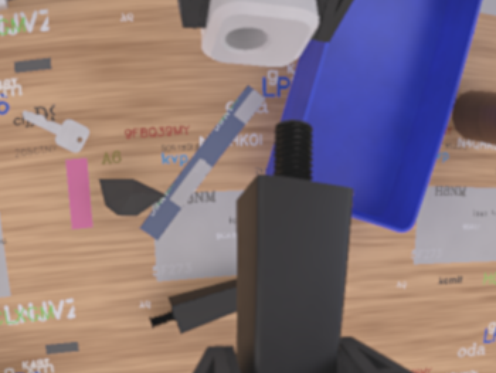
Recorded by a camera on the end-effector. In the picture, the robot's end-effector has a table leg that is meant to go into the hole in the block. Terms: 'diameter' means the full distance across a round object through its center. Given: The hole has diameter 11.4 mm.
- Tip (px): [293, 126]
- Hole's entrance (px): [246, 41]
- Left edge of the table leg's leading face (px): [274, 126]
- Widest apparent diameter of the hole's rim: 43 px
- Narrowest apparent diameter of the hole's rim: 23 px
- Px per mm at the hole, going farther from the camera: 2.0
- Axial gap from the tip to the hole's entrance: 25.9 mm
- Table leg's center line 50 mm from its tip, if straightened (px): [307, 323]
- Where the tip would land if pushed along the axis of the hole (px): [285, 42]
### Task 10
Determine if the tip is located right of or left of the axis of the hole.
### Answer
Right
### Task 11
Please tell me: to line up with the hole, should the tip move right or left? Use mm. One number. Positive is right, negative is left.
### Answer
-10.2
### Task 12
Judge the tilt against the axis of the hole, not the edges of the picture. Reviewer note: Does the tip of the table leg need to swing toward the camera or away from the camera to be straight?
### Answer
The tip needs to swing 2° away from the camera.
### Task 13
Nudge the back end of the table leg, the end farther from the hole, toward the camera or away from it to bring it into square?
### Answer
Toward the camera
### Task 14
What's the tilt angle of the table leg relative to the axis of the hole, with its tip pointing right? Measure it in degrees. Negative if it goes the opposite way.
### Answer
5
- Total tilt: 6 deg
